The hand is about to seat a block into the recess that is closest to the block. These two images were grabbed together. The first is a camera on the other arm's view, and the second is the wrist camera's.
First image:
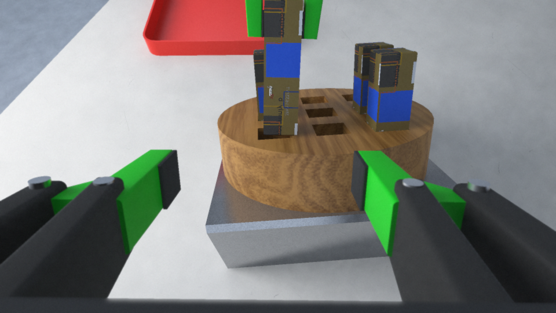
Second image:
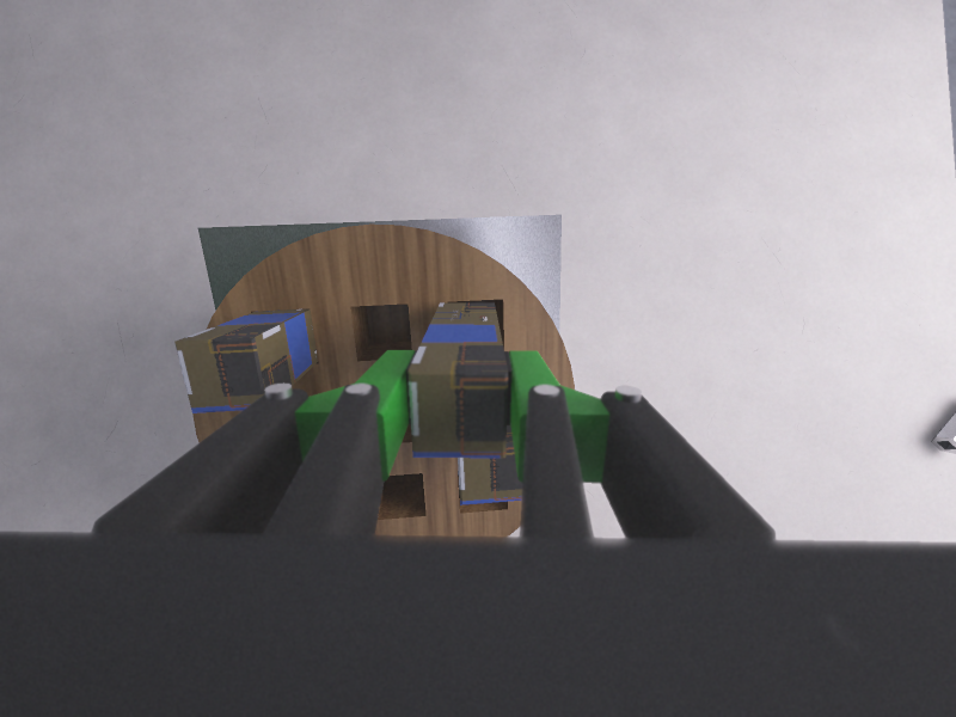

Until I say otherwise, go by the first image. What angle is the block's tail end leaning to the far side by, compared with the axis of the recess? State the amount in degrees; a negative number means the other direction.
2
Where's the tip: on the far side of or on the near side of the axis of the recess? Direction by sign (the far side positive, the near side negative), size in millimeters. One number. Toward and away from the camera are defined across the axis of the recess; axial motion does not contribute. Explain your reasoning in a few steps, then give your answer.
The first image: tip at [280, 130], recess at [274, 132]
The second image: tip at [467, 329], recess at [476, 328]
Let g be the gap along the axis, d the offset away from the first image's camera, and s the offset to the right in the first image
s ≈ 3.9 mm
In the first image it looks 1.3 mm out along the axis: 0.94 g + 0.35 d = 1.3
In the second image it looks -0.8 mm out along the axis: 0.21 g + 0.93 d - 0.31 s = -0.8
Solving: g = 1.3 mm, d = 0.1 mm
Final answer: 0.1
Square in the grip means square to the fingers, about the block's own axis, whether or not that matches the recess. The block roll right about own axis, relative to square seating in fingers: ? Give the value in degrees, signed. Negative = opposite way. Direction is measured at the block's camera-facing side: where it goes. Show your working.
Across its tip, its midline runs from [265, 130] to [294, 130]
Square in the fingers, that would run from [265, 130] to [294, 130]
So it's rolled about 0°
Final answer: 0
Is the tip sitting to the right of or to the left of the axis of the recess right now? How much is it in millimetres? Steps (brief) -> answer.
Tip at [280, 130], recess at [274, 132]
Gap along the axis ≈ 1.3 mm
Pushed straight in, it lands at [280, 132]
Its miss has a component of 5.7 px right
Scale that way ≈ 1.46 px/mm
Offset = 5.7 / 1.46 = 3.9 mm
Final answer: Right, 3.9 mm
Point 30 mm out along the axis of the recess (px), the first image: [271, 89]
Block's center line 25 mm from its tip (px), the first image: [280, 93]
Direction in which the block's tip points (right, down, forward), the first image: [-0.02, 0.93, 0.37]
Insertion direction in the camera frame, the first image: [0.05, 0.91, 0.41]
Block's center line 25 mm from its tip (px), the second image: [465, 346]
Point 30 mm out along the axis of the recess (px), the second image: [482, 345]
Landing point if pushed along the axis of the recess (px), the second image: [467, 328]
